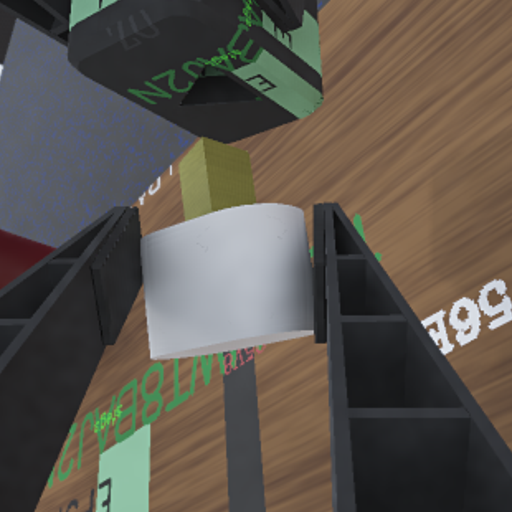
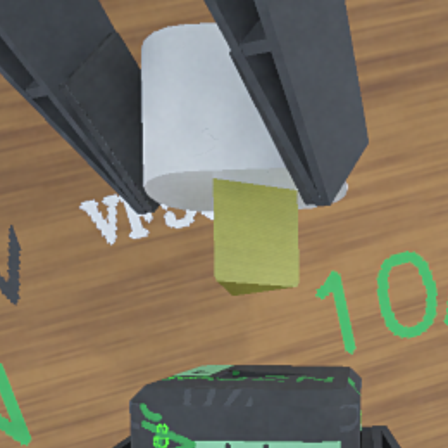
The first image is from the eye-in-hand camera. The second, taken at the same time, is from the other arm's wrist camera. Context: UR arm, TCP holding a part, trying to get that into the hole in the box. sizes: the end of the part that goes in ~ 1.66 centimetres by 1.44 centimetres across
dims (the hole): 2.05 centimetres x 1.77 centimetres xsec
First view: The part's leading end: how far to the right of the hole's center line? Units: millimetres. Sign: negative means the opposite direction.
-2
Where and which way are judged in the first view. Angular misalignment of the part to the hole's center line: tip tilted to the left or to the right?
Left
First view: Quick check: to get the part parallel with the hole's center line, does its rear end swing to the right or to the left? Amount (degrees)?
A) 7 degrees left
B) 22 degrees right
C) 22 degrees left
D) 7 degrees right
A
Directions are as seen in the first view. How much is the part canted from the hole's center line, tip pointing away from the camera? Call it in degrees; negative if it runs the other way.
-5
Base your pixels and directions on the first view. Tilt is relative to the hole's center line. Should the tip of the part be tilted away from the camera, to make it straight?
Yes
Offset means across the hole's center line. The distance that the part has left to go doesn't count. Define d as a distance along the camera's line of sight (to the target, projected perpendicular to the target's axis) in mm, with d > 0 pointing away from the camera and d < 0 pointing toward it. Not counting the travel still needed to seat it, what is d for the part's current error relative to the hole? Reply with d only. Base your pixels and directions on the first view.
-2
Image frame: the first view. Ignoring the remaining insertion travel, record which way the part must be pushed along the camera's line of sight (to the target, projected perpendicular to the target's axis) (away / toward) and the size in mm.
Away, 2 mm
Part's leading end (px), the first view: (210, 150)
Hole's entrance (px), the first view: (216, 91)
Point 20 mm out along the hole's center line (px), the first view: (217, 168)
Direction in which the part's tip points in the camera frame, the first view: [-0.15, -0.96, 0.25]
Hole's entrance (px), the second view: (252, 374)
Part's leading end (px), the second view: (248, 288)
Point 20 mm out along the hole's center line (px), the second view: (251, 270)
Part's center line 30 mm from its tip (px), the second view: (245, 129)
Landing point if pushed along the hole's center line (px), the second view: (249, 375)
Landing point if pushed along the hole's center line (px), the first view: (210, 86)
